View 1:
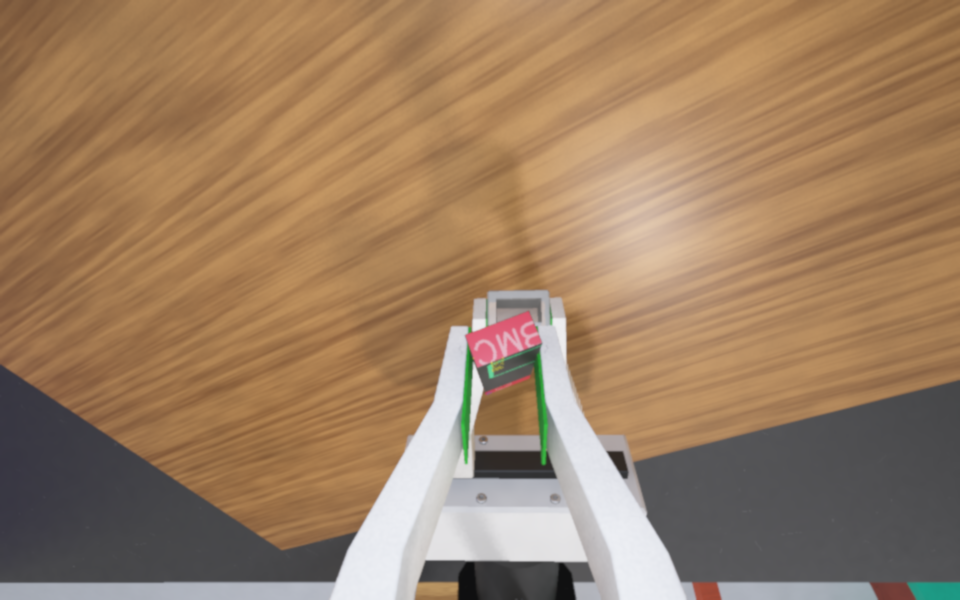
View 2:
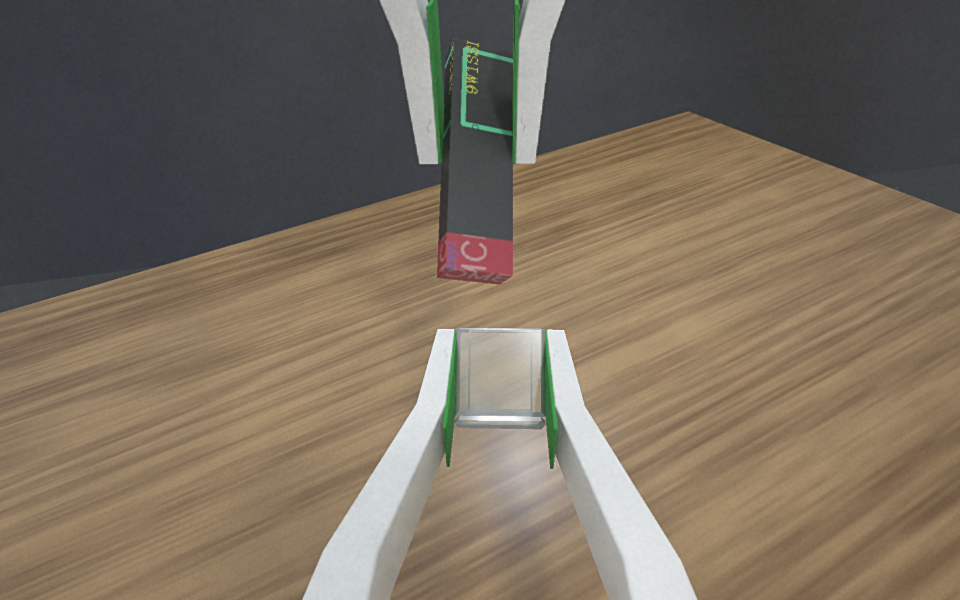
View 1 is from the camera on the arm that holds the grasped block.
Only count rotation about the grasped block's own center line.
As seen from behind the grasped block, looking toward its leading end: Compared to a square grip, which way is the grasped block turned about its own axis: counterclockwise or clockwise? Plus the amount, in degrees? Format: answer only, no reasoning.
21° counterclockwise
